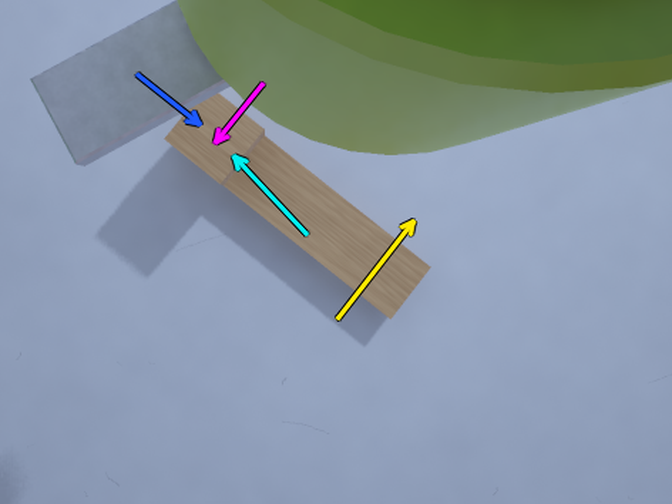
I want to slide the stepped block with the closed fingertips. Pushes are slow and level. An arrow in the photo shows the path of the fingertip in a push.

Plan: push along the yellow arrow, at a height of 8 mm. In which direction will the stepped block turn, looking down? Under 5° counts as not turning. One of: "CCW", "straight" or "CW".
CCW
